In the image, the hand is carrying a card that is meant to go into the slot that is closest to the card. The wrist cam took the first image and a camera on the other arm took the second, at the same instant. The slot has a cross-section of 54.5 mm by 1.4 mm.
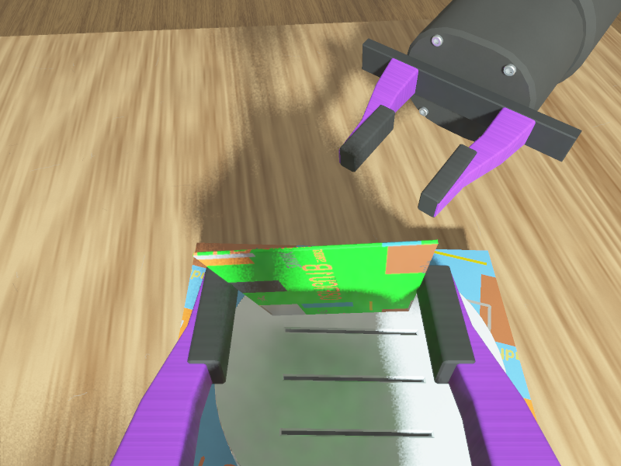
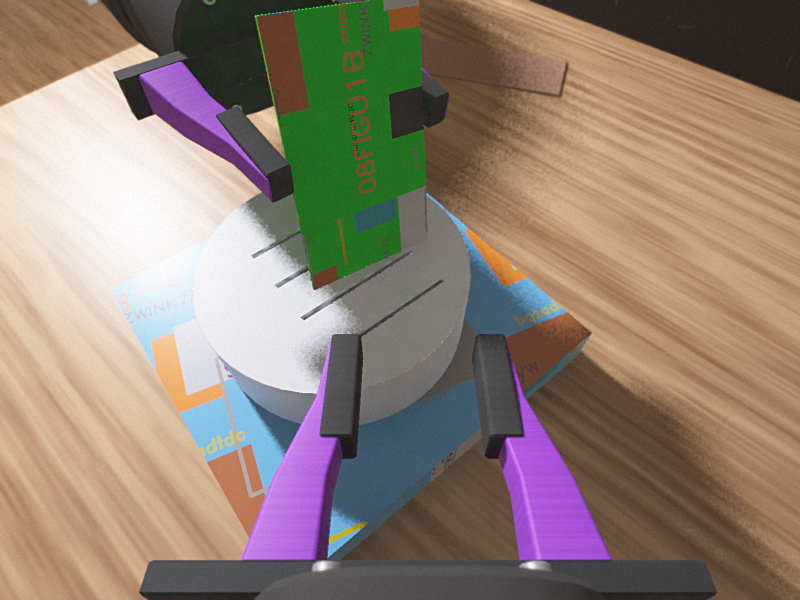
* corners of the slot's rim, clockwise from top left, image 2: (304, 316), (409, 250), (411, 252), (306, 318)
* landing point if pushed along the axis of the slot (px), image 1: (336, 324)
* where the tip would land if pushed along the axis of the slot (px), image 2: (375, 279)
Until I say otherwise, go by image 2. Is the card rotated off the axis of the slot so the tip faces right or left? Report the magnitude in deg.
1° right
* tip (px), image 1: (339, 312)
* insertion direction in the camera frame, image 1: [-0.04, 0.61, 0.79]
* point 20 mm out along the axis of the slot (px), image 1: (357, 308)
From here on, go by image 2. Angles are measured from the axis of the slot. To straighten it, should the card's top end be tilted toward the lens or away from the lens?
Toward the lens, 21 degrees.
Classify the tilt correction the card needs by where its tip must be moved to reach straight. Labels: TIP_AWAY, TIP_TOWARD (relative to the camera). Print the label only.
TIP_AWAY
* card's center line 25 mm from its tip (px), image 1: (334, 300)
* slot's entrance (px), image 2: (360, 282)
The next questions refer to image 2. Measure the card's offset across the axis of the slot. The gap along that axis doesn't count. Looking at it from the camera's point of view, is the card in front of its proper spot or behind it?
behind
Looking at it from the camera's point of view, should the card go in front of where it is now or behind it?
front
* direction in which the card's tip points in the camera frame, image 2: [0.07, 0.81, 0.59]
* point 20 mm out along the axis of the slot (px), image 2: (355, 251)
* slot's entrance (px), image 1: (351, 331)
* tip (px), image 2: (374, 263)
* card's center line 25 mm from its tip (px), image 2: (367, 203)
